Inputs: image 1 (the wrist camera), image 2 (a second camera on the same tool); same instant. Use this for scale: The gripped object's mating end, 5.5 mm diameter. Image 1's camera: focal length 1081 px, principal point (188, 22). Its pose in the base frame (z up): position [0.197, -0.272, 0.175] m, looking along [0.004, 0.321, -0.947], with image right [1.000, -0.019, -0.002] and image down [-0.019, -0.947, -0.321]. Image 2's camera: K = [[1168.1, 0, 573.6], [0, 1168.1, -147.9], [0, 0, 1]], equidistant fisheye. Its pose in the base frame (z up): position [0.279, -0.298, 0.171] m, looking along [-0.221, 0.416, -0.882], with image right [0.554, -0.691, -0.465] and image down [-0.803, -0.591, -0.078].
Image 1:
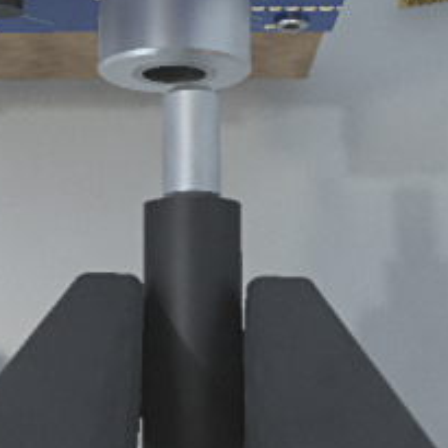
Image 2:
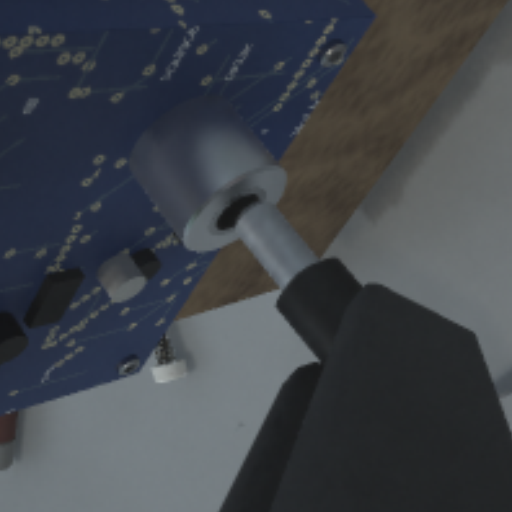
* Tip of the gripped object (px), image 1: (191, 89)
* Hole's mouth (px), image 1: (174, 74)
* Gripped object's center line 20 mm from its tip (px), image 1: (192, 305)
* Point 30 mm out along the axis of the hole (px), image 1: (174, 405)
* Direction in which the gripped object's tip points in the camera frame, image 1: [0.00, -0.95, 0.32]
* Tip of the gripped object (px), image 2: (250, 212)
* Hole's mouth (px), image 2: (237, 211)
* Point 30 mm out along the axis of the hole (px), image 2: (402, 410)
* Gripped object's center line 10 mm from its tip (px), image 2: (302, 277)
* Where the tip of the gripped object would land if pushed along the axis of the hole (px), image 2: (242, 202)
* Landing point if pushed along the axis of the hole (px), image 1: (191, 73)

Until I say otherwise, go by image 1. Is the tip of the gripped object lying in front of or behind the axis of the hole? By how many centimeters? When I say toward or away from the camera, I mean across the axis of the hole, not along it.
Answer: 0.02 cm in front

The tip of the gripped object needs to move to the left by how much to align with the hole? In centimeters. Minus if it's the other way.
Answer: 0.17

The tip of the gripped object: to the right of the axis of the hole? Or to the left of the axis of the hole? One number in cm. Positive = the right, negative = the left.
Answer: 0.17

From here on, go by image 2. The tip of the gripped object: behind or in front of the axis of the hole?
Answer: In front

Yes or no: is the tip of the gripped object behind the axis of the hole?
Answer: No
